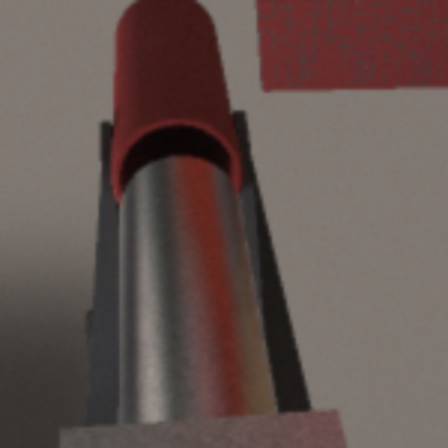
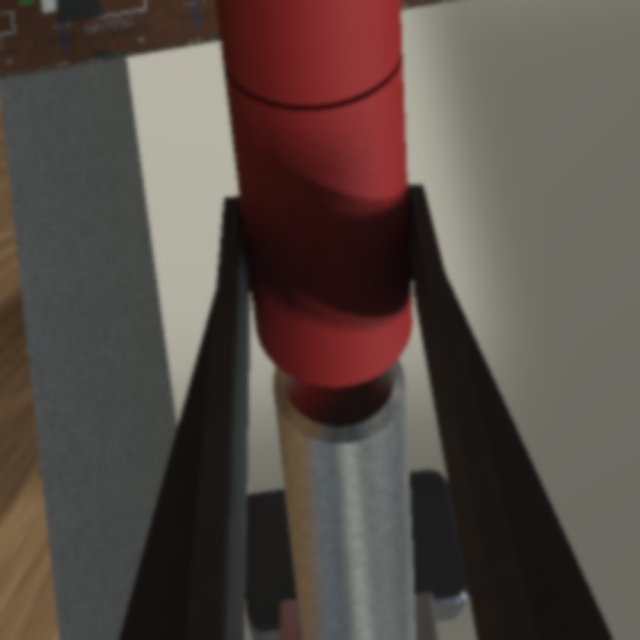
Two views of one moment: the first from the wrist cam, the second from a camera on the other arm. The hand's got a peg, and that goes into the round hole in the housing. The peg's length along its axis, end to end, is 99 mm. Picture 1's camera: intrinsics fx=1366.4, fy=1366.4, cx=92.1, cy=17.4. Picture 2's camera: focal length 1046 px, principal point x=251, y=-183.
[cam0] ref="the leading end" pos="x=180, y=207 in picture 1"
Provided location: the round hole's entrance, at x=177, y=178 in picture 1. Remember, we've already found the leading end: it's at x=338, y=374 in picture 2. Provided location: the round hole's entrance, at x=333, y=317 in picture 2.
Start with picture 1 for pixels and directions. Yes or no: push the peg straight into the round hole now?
Yes. It's lined up and straight, so guide it straight in.
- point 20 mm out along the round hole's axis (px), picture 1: x=182, y=232
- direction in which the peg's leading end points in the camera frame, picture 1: [0.02, -0.31, 0.95]
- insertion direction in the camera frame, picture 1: [0.02, -0.31, 0.95]
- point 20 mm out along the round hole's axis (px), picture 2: x=341, y=413
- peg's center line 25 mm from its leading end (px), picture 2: x=346, y=485
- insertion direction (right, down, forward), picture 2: [-0.09, -0.91, -0.40]
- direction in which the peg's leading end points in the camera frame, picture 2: [-0.09, -0.91, -0.40]
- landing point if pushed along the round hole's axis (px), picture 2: x=333, y=317
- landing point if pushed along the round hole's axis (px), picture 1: x=177, y=177
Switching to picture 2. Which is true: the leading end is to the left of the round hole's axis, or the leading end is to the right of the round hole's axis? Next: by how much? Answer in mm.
0.0 mm
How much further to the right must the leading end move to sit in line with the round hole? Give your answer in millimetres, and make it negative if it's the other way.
0.0
